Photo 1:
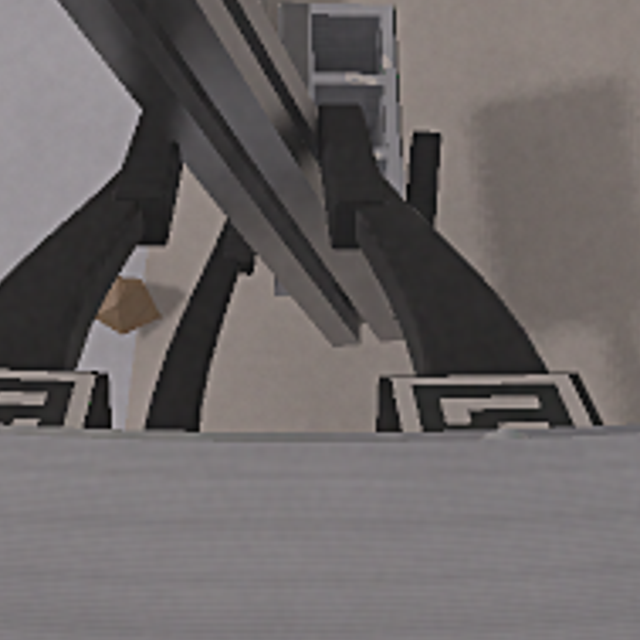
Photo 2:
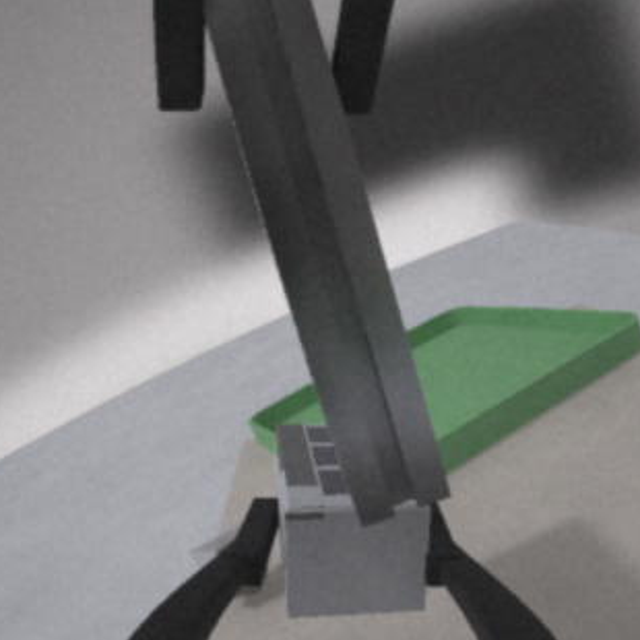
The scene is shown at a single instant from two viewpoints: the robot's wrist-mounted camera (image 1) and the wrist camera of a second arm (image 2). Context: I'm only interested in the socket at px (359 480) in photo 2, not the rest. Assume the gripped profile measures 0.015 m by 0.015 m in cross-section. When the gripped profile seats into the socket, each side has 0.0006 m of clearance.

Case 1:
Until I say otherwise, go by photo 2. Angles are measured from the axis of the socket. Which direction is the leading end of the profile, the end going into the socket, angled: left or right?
right
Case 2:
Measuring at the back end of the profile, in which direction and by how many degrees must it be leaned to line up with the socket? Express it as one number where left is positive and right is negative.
-18°
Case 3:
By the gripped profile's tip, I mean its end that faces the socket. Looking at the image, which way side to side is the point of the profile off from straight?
Right
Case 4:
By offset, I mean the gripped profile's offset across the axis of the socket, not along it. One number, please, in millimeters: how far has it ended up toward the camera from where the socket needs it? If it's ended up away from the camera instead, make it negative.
+28 mm
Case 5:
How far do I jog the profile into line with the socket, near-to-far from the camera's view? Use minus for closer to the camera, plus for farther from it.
+28 mm
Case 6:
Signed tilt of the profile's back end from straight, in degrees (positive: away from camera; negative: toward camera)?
-3°
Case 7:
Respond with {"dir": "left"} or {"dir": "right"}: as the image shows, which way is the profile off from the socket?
{"dir": "right"}
